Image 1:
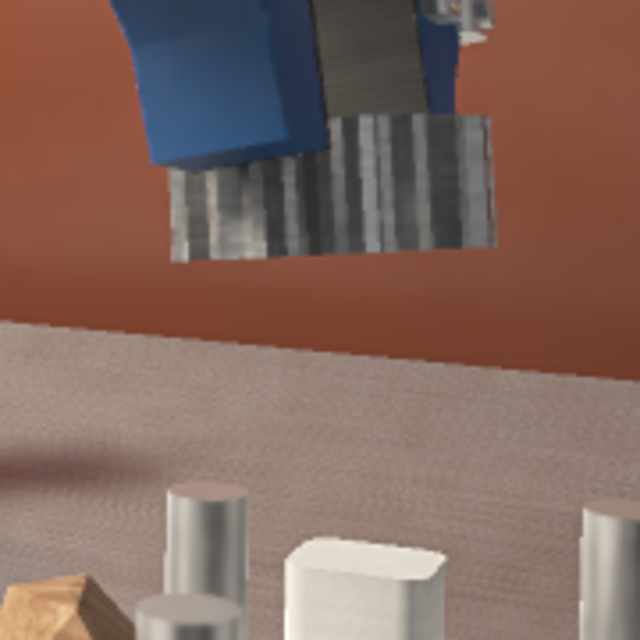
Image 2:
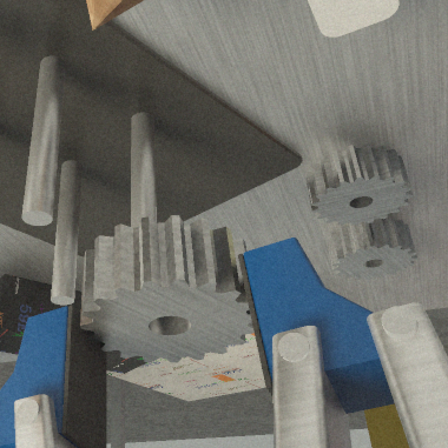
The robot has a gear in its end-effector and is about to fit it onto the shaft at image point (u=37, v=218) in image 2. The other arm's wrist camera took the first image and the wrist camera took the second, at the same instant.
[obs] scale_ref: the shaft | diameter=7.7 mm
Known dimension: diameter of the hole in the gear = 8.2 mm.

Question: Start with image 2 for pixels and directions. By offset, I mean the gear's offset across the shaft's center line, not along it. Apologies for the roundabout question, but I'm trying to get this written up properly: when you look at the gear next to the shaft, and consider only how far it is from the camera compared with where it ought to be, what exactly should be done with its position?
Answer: Move it farther from the camera

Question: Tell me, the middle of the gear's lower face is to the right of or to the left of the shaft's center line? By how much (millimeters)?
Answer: 30 mm right

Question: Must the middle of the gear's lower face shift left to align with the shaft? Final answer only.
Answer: Yes

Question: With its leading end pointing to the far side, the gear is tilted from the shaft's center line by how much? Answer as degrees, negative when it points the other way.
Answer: 6.7

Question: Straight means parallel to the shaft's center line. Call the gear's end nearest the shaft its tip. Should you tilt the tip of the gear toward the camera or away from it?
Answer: toward

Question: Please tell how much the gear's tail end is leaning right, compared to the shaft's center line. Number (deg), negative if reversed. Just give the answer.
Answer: 0.5
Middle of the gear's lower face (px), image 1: (332, 253)
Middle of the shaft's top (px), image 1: (207, 490)
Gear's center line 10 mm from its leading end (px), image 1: (327, 162)
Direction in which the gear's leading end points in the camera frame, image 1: [0.05, 1.00, -0.04]
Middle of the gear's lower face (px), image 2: (165, 264)
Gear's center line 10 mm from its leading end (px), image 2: (168, 308)
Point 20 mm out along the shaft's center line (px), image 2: (29, 293)
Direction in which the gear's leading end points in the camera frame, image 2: [0.01, -0.75, 0.66]
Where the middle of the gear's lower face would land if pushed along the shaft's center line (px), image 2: (163, 186)
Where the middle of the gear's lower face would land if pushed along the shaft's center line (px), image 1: (329, 429)

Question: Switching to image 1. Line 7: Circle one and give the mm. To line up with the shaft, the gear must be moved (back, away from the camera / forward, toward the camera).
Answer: Forward, toward the camera, 32 mm
